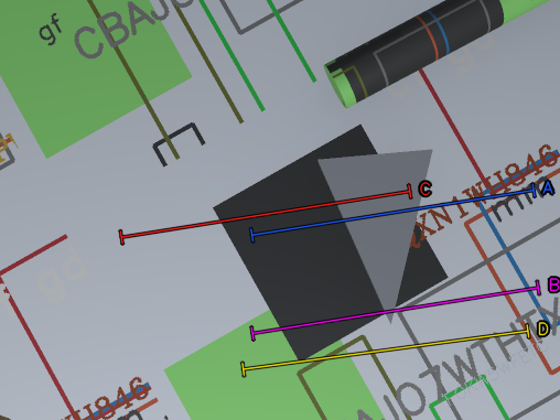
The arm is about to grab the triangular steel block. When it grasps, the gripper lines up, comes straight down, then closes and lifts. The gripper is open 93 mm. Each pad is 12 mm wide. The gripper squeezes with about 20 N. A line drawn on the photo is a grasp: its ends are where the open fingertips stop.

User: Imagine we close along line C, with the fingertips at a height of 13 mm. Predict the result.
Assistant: A finger hits the triangular steel block on the way in.
